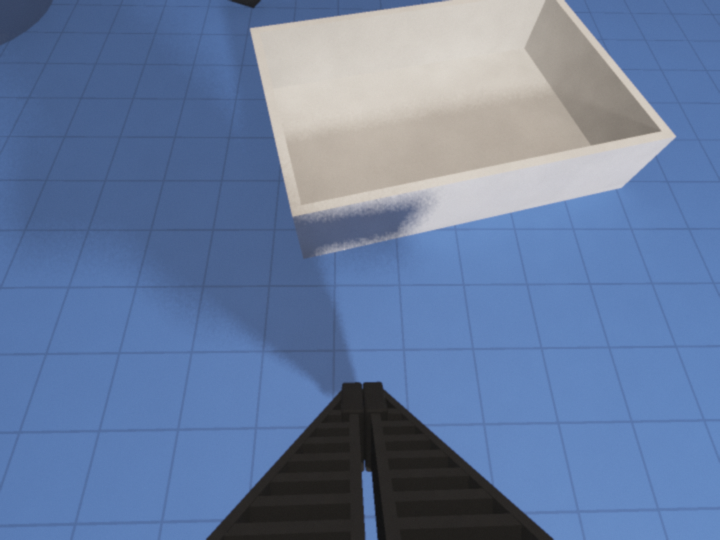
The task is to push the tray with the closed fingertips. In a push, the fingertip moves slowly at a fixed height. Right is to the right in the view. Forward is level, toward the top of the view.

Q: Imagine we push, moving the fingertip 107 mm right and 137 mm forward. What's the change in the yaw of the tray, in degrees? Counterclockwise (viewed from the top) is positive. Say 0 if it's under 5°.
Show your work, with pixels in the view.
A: The push goes from (362, 409) to (577, 115).
In the view, it goes mostly up.
The center of mass is at (437, 119). Projected to the push's height, it's at (438, 113).
The push's line passes right of the center of mass.
Pushing up, right of the center of mass, turns it counterclockwise.
Answer: 25
